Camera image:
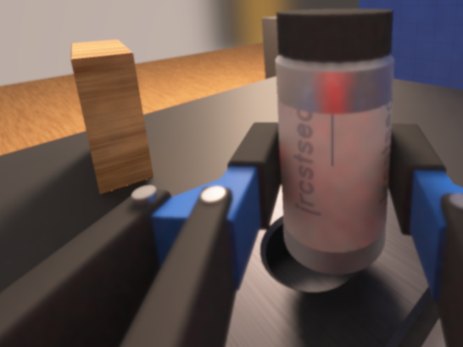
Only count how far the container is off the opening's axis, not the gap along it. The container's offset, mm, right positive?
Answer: 7.5 mm

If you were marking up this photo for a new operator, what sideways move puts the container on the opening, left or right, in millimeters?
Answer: Left, 7.5 mm

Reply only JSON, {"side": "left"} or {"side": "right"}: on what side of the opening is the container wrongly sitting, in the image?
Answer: {"side": "right"}

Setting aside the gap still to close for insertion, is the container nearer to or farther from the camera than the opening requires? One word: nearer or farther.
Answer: nearer

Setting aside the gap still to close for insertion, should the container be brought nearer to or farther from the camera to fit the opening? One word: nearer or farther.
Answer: farther

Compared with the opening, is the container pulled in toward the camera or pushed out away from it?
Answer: Pulled in
